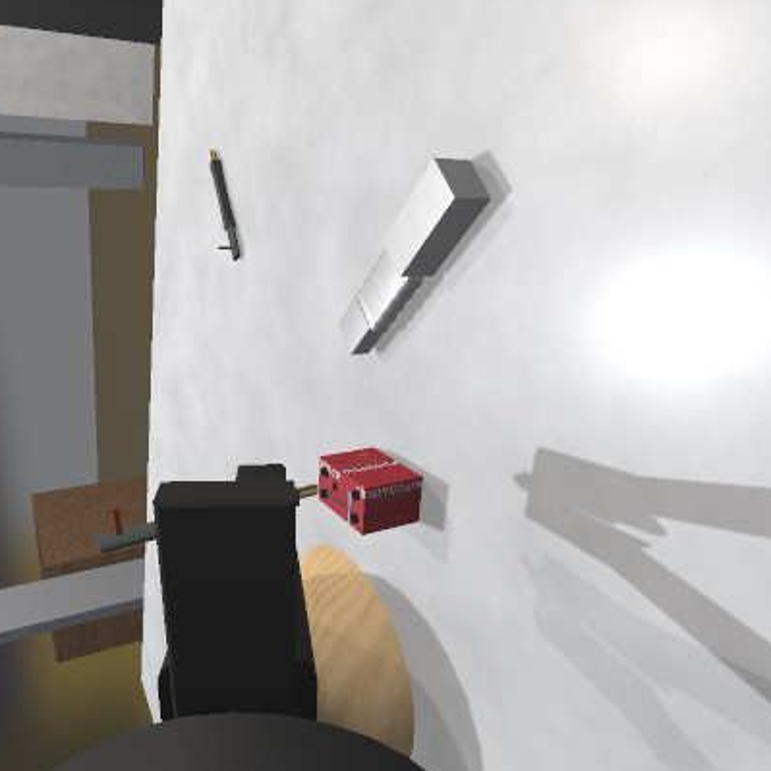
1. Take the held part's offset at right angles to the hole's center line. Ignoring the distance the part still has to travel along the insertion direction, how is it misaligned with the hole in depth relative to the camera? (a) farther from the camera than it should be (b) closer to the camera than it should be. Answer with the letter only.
b

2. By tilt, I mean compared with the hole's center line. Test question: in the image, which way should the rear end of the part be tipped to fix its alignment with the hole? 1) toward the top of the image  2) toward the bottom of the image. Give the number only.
1

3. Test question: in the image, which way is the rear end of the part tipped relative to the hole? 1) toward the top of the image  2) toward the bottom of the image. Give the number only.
2

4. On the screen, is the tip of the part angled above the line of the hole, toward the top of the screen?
Yes
